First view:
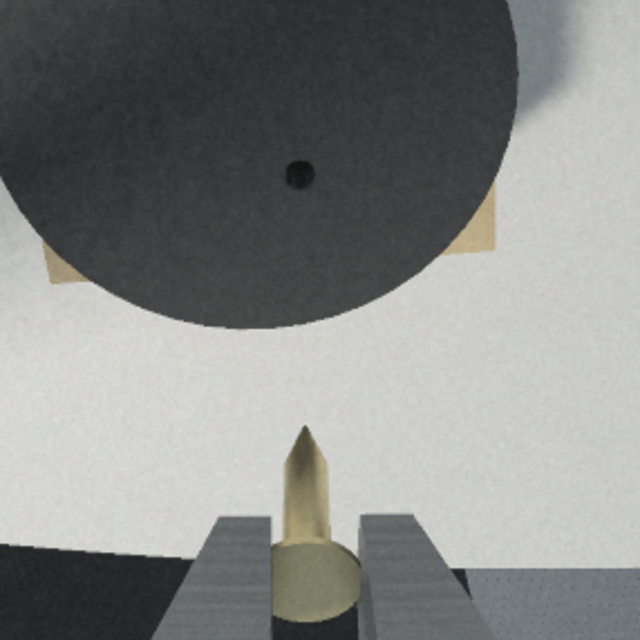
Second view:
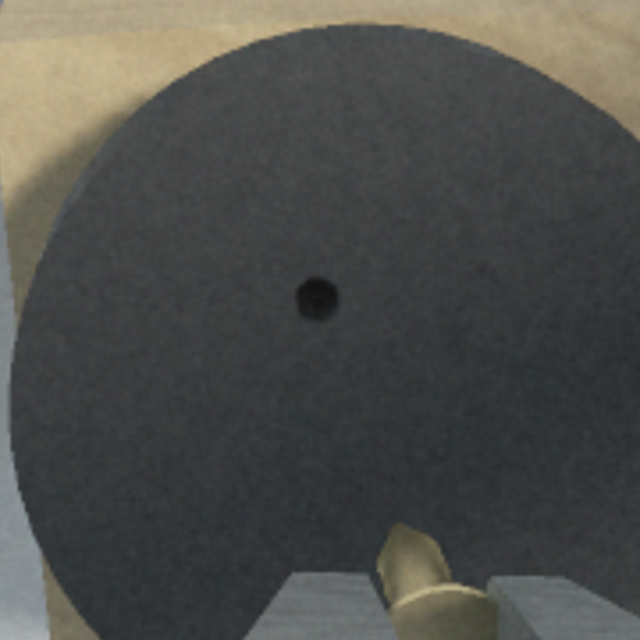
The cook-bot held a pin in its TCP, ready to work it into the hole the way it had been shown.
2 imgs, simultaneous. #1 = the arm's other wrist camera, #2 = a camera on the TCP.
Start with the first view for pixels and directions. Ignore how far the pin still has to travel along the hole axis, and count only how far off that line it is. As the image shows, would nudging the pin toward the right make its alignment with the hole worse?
No
